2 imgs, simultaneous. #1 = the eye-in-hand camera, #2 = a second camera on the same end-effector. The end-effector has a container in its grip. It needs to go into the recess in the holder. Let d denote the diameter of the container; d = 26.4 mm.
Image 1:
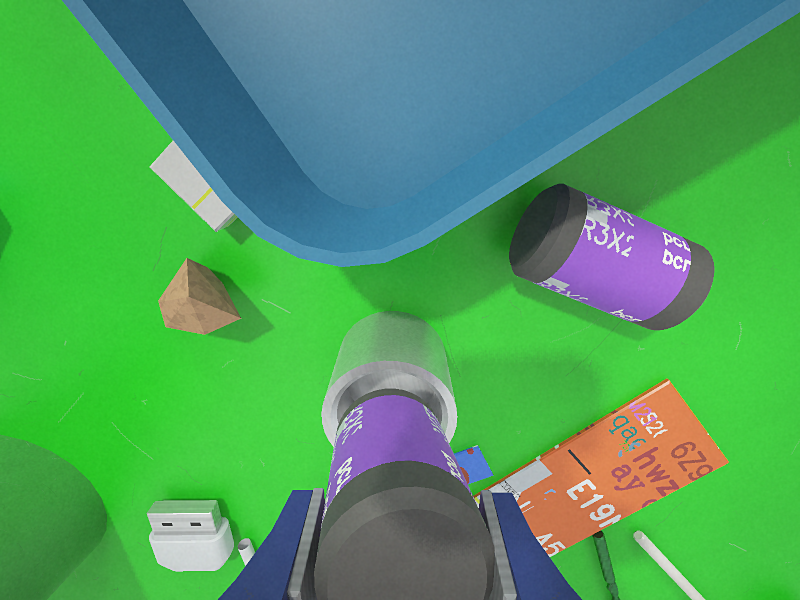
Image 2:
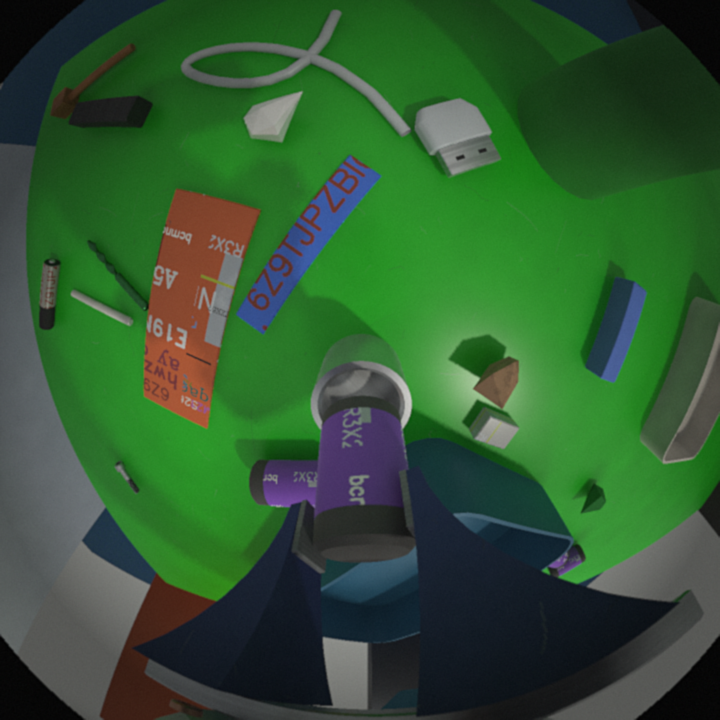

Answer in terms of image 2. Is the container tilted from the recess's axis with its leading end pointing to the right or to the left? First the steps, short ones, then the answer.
Leading end at [361, 418]
30 mm back along its center line: [363, 499]
If it were straight, that would be at [360, 482]
The difference has a component of 3.6 px to the right
At about 3.78 px/mm, that's 3.6 / 3.78 = 1.0 mm
Its back end leans asin(1.0 / 30) = 2° that way, so its leading end points to the left
So: left
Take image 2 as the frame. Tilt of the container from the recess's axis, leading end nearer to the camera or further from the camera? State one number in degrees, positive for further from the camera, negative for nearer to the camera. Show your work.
If it were straight, the container would be seen about 34° from end-on
It's seen about 50° from end-on
Its back end leans 50 - 34 = 16° further from the camera, so its leading end points nearer to the camera
So: -16
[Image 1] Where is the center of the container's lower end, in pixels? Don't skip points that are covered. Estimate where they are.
[388, 436]
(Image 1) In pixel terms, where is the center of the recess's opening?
[389, 419]
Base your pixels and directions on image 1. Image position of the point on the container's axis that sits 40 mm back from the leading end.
[404, 551]
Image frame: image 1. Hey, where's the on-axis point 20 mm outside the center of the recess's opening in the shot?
[386, 478]
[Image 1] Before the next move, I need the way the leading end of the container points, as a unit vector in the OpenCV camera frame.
[-0.09, -0.11, 0.99]
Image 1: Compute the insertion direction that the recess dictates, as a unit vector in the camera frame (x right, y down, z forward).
[0.01, -0.37, 0.93]
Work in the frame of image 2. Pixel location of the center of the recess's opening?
[361, 408]
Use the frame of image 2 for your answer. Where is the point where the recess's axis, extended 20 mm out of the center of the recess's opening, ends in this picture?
[360, 442]
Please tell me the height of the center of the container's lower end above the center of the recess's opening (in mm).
6.6 mm
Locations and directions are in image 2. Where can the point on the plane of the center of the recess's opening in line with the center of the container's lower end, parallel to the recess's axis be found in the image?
[361, 408]
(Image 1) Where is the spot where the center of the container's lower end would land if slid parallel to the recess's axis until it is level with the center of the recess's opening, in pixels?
[389, 419]
